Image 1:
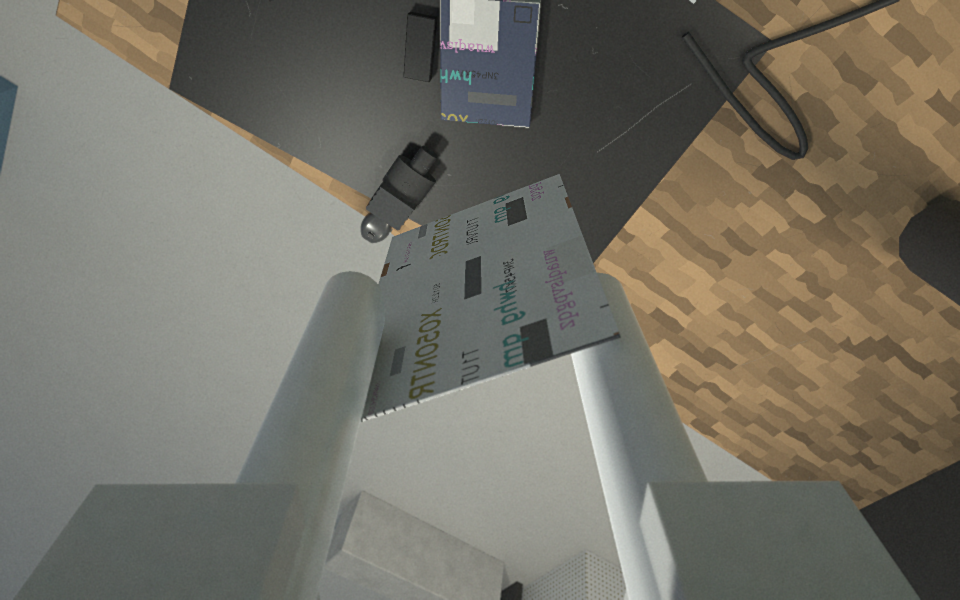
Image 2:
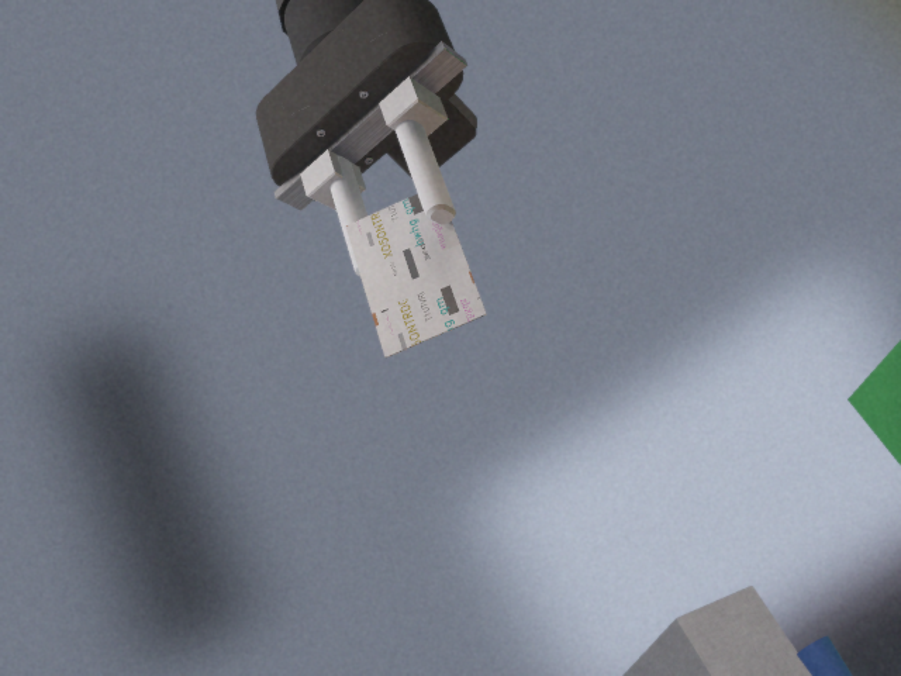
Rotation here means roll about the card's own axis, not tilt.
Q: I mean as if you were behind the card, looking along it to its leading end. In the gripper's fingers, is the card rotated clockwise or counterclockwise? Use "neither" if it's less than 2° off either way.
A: Counterclockwise

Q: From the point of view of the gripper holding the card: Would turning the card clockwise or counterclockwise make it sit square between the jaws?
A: Clockwise
